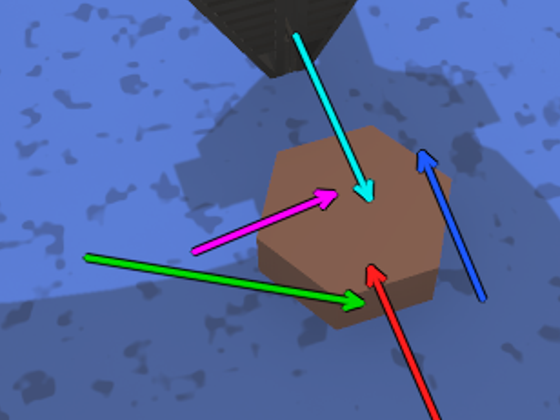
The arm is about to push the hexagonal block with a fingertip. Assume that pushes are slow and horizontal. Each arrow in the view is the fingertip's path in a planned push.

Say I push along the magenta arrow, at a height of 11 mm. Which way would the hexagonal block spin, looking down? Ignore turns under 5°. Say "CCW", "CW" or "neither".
CW

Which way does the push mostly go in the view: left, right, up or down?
right

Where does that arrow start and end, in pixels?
From [194, 251] to [333, 194]
